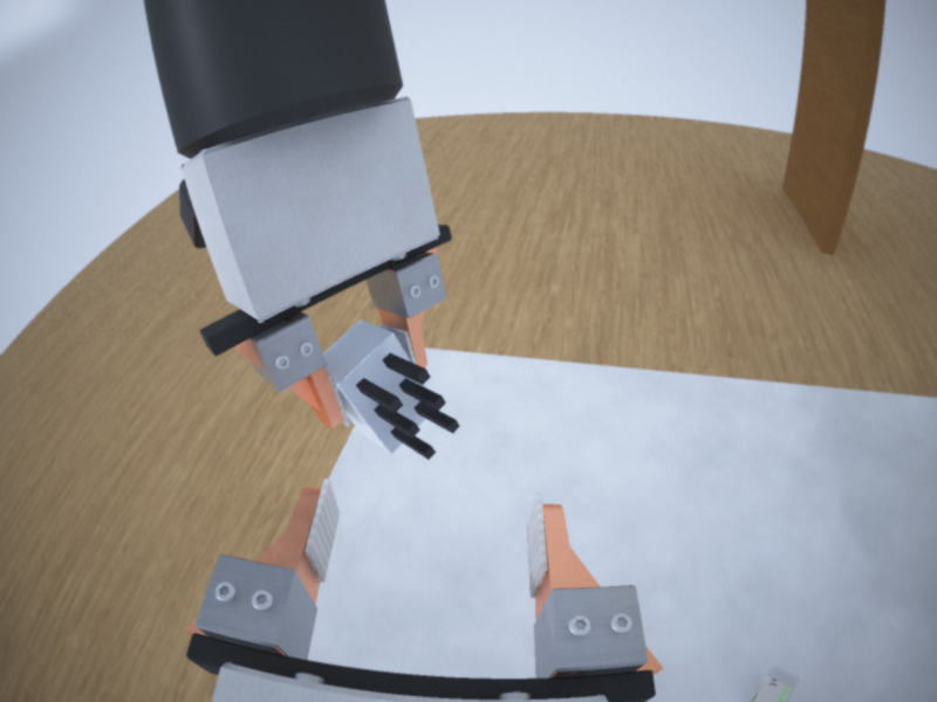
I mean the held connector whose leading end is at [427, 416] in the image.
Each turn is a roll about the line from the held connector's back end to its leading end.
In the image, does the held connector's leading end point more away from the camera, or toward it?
toward
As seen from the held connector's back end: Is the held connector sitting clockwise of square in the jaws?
yes
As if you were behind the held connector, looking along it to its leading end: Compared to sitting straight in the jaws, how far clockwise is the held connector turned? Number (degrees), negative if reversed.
14
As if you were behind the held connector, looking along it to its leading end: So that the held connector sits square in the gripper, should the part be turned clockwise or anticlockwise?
anticlockwise
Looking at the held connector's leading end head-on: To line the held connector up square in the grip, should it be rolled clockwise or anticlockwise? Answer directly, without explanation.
clockwise
